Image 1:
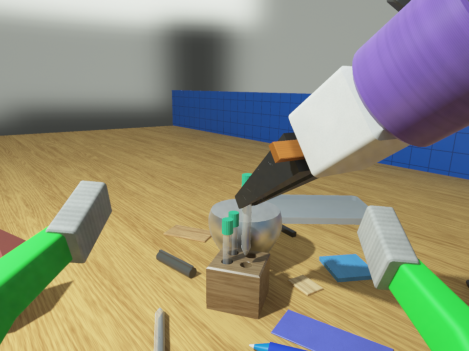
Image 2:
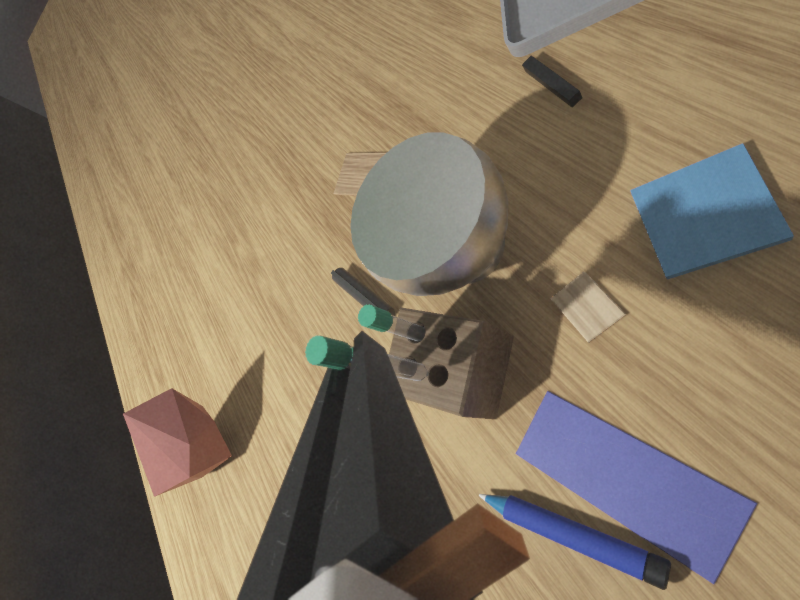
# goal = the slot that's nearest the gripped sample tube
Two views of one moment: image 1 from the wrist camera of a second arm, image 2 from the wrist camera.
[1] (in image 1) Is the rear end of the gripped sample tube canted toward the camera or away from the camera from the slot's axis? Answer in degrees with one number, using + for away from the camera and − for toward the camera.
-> 0
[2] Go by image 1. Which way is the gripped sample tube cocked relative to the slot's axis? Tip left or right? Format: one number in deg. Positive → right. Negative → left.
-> 0
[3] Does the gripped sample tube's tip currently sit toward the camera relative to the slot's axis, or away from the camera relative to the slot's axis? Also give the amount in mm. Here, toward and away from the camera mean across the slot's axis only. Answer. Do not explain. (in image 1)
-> 0 mm
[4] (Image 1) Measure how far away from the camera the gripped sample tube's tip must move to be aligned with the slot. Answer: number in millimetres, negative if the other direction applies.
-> 0
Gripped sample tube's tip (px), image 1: (245, 254)
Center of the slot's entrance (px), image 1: (246, 264)
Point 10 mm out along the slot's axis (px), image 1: (246, 255)
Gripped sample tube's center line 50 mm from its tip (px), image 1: (247, 207)
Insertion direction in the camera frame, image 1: [-0.02, 0.97, 0.25]
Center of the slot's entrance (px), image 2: (438, 375)
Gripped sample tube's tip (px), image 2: (426, 373)
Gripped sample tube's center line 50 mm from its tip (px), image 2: (369, 361)
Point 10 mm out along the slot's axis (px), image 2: (428, 373)
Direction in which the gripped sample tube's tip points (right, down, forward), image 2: [0.56, 0.23, 0.79]
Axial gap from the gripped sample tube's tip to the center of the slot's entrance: 11 mm
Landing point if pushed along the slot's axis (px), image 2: (437, 376)
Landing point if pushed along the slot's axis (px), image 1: (245, 264)
